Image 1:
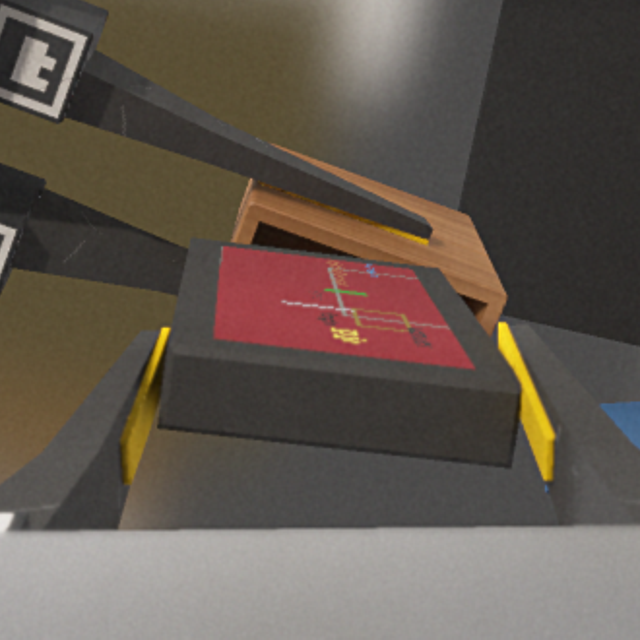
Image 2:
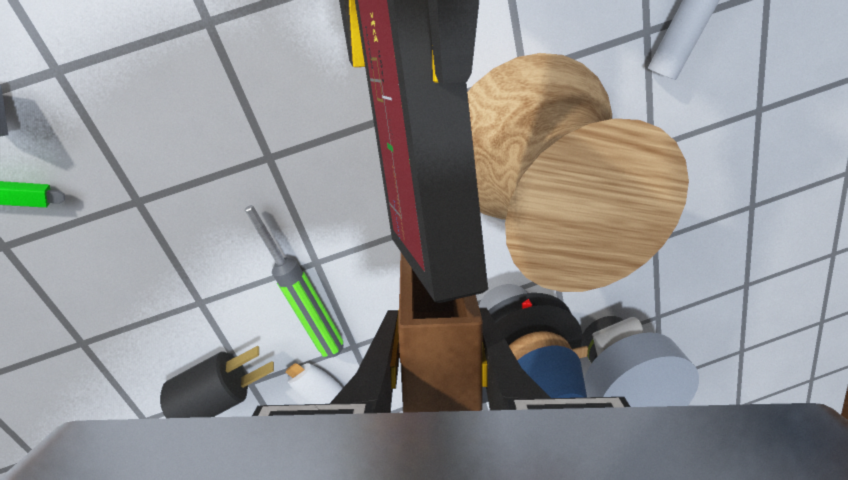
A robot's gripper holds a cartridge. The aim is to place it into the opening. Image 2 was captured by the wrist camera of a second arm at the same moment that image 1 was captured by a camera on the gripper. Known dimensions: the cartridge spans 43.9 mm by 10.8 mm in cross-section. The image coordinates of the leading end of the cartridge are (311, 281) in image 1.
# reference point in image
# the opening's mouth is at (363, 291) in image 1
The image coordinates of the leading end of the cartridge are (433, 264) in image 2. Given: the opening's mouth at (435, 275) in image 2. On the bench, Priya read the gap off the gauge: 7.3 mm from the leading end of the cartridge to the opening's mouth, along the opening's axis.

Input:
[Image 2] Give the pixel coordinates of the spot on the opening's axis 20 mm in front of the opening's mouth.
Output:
(433, 197)
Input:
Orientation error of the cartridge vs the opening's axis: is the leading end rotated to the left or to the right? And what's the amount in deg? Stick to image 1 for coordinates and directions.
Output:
left, 4°
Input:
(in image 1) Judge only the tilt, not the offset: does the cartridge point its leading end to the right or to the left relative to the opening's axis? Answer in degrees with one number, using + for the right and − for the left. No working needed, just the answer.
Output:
-4
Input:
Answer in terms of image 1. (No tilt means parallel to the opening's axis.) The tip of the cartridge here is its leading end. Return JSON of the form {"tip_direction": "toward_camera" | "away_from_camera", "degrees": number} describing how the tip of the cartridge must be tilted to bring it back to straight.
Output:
{"tip_direction": "toward_camera", "degrees": 4}
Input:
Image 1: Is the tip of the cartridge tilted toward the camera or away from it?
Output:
away
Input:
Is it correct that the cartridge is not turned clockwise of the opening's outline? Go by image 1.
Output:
Yes
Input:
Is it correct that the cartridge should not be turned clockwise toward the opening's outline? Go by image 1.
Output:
No
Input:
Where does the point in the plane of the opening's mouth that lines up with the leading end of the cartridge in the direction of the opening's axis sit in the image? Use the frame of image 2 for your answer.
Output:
(434, 293)
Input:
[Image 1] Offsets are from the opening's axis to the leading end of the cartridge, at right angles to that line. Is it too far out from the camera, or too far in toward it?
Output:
Too far in toward the camera, 5 mm.
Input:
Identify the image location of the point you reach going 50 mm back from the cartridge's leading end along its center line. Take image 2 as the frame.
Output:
(402, 32)
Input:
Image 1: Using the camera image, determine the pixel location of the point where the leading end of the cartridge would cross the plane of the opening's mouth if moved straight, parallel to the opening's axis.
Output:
(311, 268)
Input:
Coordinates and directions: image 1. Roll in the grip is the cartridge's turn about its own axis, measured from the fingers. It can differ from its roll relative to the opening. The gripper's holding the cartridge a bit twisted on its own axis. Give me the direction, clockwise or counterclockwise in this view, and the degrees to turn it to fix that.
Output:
Counterclockwise, 9°
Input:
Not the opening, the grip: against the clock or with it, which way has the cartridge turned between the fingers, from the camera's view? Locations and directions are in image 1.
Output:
with
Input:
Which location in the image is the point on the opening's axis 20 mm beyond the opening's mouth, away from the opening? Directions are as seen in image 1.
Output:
(366, 330)
